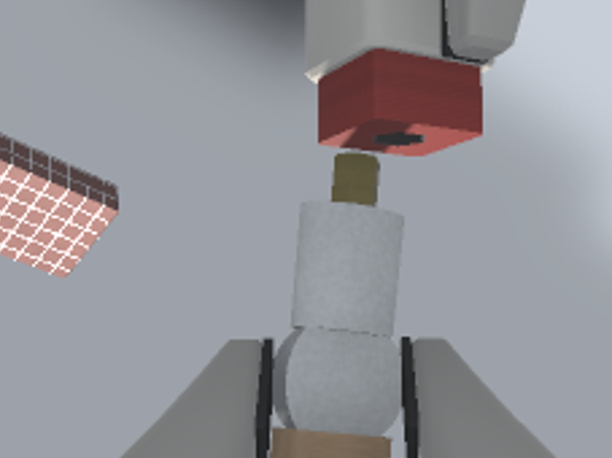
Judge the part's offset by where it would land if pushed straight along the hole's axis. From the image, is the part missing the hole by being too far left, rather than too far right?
Yes
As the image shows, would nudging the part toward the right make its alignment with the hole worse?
No
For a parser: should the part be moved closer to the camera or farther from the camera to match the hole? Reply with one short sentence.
It should be moved closer to the camera.
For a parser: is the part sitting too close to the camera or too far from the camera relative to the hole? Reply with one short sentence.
It is too far from the camera.
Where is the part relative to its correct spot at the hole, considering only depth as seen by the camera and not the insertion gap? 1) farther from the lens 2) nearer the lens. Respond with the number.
1
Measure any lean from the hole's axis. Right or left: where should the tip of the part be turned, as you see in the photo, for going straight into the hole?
left
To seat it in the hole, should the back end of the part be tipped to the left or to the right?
right
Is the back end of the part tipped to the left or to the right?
left
